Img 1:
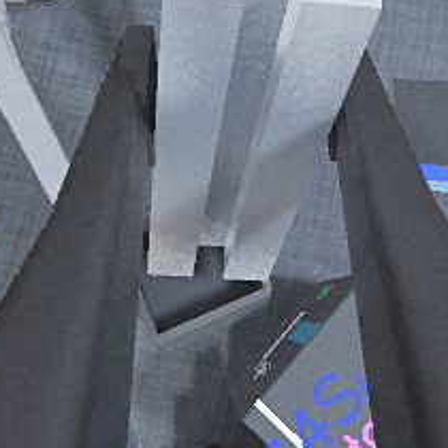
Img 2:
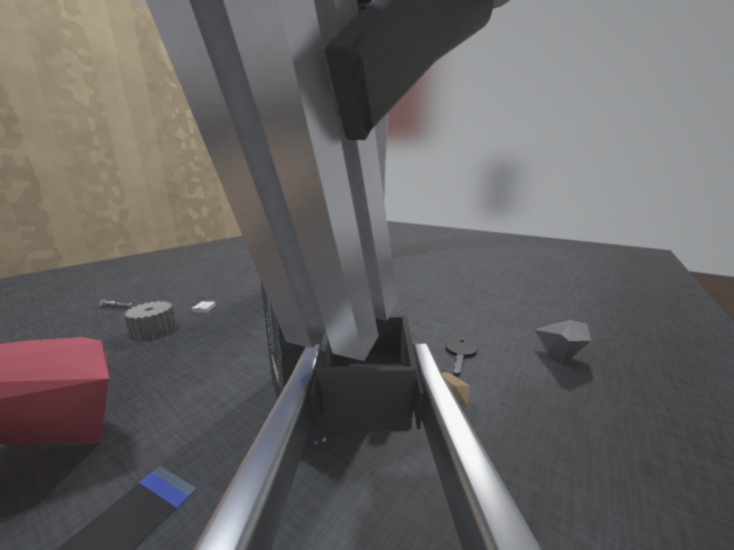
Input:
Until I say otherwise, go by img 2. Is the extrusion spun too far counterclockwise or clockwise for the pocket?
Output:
Clockwise

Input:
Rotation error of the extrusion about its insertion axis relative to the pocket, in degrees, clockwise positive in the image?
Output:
+25

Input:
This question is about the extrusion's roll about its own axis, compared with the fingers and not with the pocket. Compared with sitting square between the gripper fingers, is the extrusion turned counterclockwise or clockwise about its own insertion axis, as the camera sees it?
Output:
Clockwise

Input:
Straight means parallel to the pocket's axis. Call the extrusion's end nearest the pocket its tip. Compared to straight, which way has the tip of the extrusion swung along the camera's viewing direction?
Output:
Away from the camera

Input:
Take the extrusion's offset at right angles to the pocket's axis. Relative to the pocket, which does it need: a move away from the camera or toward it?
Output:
away

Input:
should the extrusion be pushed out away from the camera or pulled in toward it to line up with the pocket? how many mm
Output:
pushed out away from the camera, 4.1 mm

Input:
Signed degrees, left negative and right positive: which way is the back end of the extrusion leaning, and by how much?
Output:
-9°

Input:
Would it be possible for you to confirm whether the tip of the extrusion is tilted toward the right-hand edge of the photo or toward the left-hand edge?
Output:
It is tilted toward the right-hand edge.

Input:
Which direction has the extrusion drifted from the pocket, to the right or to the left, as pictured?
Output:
It has drifted to the left.
